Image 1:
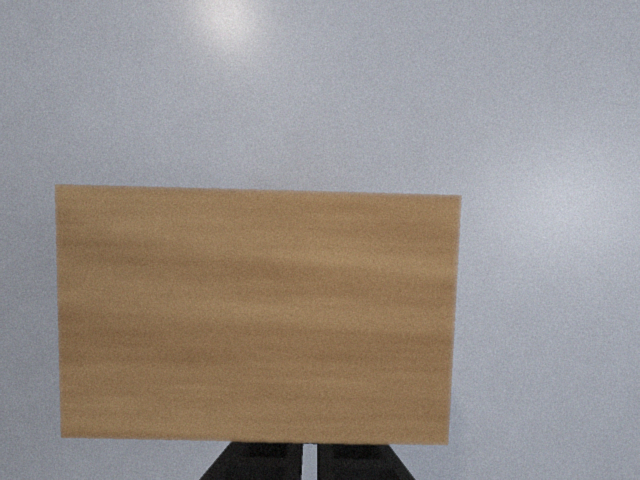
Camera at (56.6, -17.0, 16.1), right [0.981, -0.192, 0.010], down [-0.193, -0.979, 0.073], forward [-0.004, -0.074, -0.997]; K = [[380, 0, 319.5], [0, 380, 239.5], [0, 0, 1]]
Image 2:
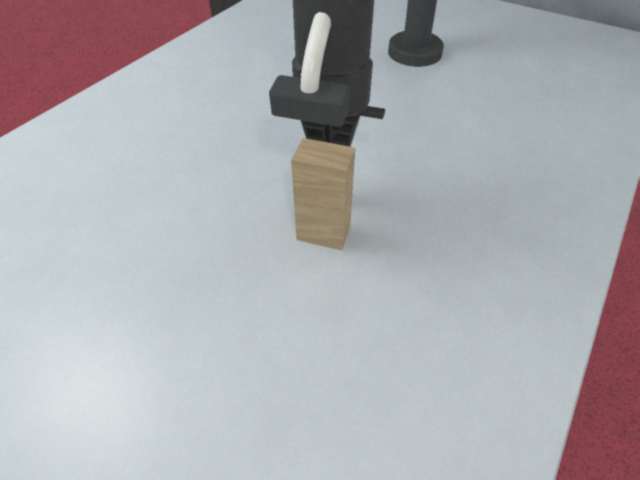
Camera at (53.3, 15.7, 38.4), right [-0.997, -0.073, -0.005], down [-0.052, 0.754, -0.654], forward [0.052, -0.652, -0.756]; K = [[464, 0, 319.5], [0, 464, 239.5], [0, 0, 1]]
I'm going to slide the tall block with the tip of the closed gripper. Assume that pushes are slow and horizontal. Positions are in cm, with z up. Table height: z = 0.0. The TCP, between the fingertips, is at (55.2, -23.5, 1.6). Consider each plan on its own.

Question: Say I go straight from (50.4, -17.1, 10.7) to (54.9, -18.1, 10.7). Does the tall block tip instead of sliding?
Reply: Yes.

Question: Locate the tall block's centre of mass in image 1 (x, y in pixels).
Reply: (288, 262)

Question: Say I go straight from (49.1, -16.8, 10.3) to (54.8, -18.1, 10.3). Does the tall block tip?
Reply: Yes.
